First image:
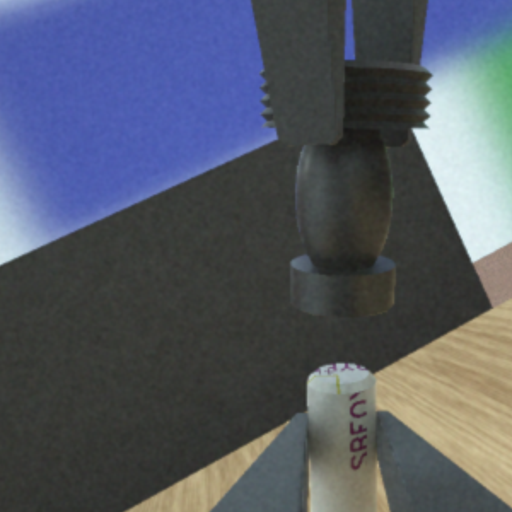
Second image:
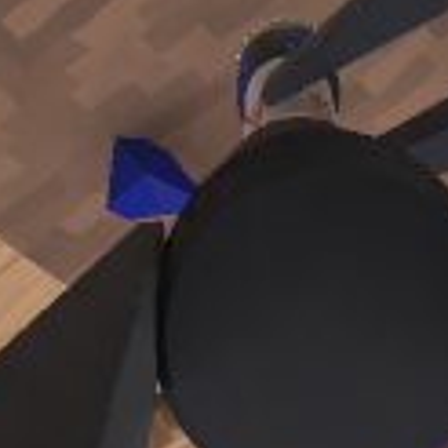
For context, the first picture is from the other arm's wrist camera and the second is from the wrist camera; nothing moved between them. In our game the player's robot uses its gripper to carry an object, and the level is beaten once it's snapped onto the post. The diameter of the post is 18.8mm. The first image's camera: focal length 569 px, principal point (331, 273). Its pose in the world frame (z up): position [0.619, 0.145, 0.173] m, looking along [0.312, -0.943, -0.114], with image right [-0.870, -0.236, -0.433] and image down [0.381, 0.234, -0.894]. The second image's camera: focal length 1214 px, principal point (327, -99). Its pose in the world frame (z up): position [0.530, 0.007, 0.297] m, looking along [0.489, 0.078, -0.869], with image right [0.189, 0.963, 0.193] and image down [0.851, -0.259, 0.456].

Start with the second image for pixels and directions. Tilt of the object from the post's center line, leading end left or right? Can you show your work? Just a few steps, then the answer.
Leading end at (299, 199)
50 mm back along its center line: (326, 308)
If it were straight, that would be at (311, 331)
The difference has a component of 16.3 px right
At about 8.31 px/mm, that's 16.3 / 8.31 = 2.0 mm
Its rear end leans asin(2.0 / 50) = 2° that way, so its leading end points left
So: Left
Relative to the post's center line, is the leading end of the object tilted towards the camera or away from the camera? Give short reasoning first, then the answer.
If it were straight, the object would be seen about 18° from end-on
It's seen about 15° from end-on
Its rear end leans 18 - 15 = 3° towards the camera, so its leading end points away from the camera
So: Away
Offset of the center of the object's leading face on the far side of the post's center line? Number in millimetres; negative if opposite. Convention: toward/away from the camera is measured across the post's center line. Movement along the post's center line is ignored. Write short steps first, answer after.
The second image: leading end at (299, 199), post at (295, 167)
The first image: leading end at (342, 301), post at (341, 373)
Let g be the gap along the axis, d the offset away from the second image's camera, and s the offset to the right in the second image
s ≈ 0.2 mm
In the second image it looks 5.0 mm out along the axis: 0.29 g + 0.96 d = 5.0
In the first image it looks 18.4 mm out along the axis: 0.93 g + 0.14 d - 0.33 s = 18.4
Solving: g = 20.0 mm, d = -0.8 mm
So: -0.8
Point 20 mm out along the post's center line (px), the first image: (340, 301)
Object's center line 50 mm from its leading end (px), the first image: (345, 102)
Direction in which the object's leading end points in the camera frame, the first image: [-0.01, 0.97, 0.25]
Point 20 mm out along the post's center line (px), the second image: (298, 203)
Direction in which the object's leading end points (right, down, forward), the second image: [-0.09, -0.02, 1.00]
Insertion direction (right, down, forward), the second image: [-0.05, -0.07, 1.00]
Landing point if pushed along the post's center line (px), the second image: (295, 163)
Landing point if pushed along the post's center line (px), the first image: (343, 373)
